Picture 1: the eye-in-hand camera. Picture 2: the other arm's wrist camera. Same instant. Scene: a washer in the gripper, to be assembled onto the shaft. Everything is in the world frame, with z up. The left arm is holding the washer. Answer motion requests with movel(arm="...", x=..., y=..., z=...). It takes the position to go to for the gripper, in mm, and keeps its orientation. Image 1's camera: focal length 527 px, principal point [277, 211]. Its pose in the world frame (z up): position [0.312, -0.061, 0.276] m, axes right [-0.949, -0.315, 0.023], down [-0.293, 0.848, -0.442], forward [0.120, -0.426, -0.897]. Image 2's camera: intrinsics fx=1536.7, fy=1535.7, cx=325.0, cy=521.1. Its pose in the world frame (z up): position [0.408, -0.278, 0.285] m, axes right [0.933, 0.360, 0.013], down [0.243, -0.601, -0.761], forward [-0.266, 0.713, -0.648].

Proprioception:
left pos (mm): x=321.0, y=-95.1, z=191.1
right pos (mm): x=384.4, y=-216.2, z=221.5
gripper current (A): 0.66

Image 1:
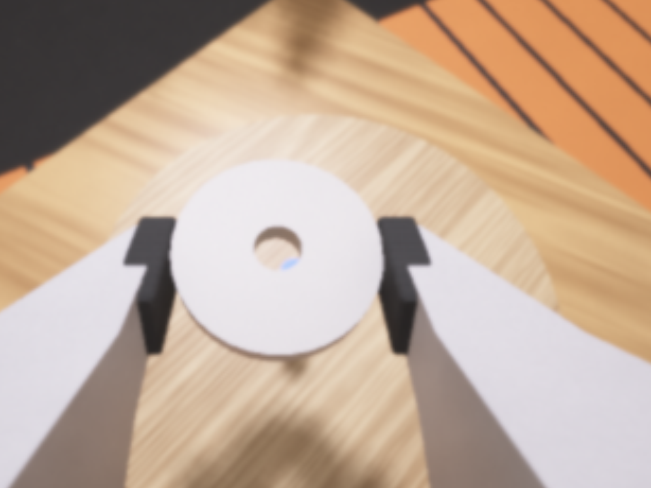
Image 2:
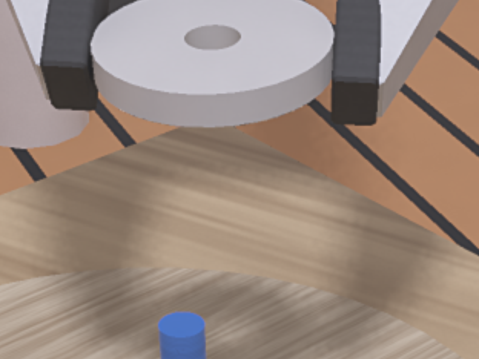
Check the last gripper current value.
0.66 A
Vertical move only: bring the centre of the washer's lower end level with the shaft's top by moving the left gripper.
movel(arm="left", x=321.0, y=-95.1, z=155.4)
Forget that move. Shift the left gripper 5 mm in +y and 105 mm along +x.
movel(arm="left", x=426.0, y=-90.1, z=191.1)
